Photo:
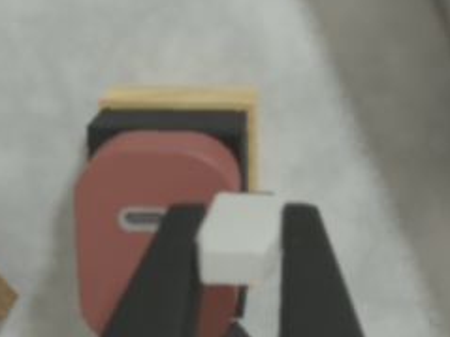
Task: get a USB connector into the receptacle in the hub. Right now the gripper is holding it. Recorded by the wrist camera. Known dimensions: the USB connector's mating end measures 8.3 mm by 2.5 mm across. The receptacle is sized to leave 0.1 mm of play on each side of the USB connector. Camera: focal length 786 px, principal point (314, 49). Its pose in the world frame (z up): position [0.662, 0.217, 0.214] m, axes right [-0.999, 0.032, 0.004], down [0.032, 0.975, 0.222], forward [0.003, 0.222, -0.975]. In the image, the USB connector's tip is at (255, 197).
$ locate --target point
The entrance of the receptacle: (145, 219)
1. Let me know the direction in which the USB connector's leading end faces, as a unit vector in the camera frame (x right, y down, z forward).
[0.04, -0.17, 0.98]
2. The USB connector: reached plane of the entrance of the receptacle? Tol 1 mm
No
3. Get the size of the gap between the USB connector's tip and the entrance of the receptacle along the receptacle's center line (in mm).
8 mm
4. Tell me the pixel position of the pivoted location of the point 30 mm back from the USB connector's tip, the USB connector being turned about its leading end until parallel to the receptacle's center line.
(241, 276)
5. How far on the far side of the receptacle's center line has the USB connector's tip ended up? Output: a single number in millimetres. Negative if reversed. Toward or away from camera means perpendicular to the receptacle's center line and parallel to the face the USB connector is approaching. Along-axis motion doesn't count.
-15
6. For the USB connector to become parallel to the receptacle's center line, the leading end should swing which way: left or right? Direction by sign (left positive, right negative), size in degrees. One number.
4
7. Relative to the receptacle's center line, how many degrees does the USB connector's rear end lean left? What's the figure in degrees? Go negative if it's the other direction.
4
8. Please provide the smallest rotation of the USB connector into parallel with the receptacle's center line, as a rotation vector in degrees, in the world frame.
[-3, -3, 0]
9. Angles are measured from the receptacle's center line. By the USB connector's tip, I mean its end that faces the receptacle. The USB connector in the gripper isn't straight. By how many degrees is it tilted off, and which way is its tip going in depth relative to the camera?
2°, tip away from the camera
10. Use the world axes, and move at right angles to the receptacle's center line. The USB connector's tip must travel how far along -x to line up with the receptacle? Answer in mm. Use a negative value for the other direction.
-23
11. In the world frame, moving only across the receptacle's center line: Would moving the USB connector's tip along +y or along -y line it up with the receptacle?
+y
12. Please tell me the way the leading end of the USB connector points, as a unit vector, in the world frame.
[-0.05, 0.05, -1.00]
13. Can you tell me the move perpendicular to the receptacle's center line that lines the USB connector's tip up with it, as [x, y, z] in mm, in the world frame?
[23.3, 7.3, 0.0]
